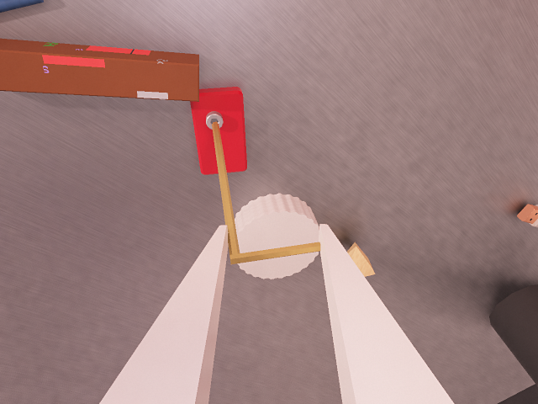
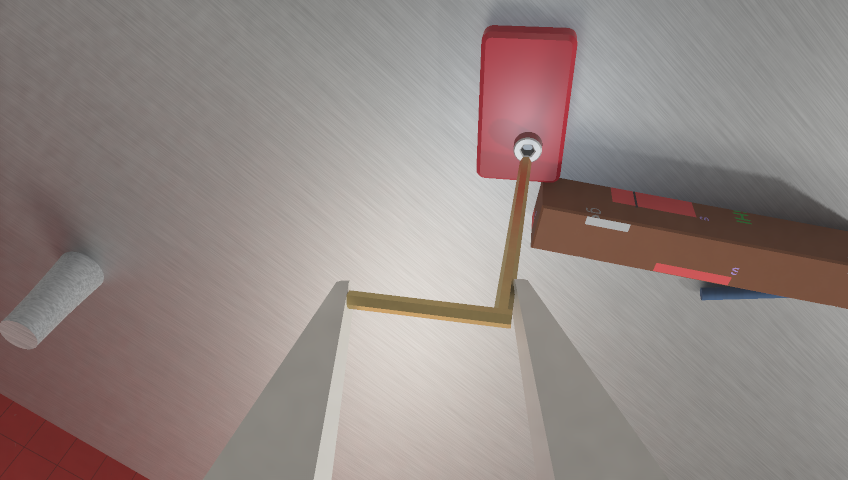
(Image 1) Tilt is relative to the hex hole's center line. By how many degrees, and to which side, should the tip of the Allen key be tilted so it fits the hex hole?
1.7° to the right

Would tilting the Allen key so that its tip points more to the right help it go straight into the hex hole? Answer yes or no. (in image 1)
yes

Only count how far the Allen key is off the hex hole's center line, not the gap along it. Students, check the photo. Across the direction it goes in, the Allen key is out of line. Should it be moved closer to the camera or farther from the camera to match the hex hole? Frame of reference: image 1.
Farther

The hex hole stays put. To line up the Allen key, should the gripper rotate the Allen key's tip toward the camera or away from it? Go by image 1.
Rotate the tip 8.6° away from the camera.

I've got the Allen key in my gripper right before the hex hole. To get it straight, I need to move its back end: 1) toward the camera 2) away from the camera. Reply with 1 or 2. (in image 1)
1

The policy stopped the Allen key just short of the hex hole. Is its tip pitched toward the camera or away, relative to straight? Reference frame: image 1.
Its tip is pitched toward the camera.
